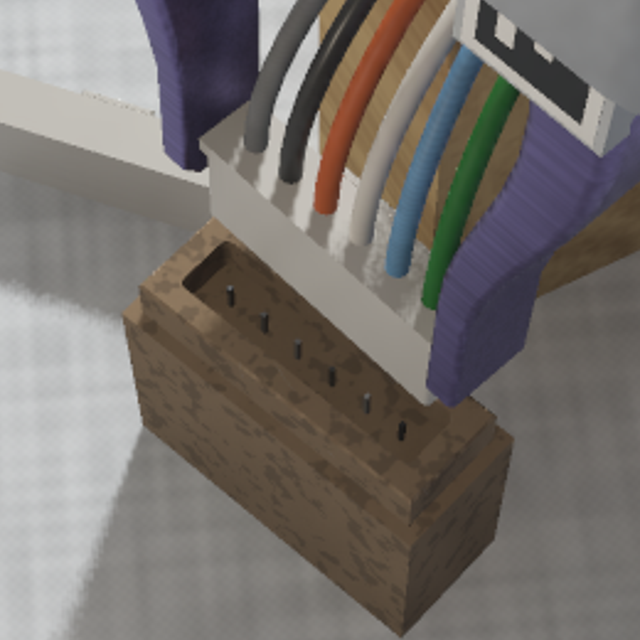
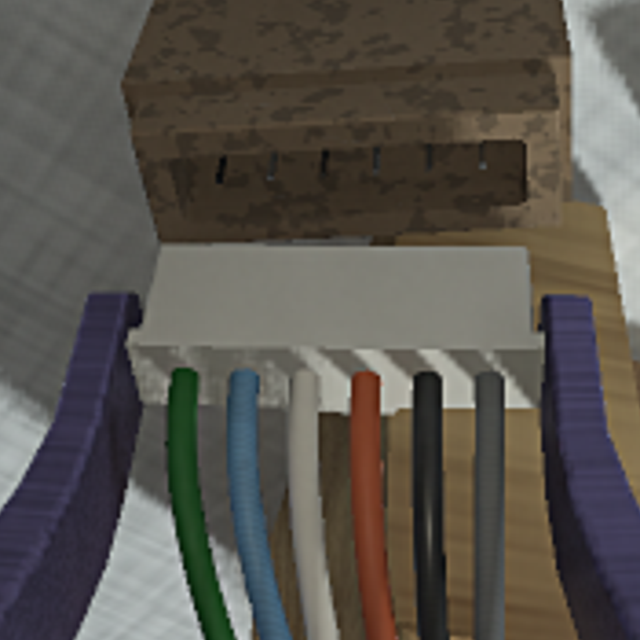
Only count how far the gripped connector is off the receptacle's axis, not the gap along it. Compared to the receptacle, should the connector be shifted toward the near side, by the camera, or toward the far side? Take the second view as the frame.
Toward the near side, 4.1 mm.
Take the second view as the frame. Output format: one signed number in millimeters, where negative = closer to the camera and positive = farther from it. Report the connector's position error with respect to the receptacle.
4.1
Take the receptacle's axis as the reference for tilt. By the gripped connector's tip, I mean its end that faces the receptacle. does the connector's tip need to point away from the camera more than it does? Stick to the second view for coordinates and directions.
yes
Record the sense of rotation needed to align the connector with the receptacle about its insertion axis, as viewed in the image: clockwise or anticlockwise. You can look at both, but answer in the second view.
anticlockwise
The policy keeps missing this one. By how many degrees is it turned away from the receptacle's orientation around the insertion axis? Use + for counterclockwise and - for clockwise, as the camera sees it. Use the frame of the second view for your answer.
-4°
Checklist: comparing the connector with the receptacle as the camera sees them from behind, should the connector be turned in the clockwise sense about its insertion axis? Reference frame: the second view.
No
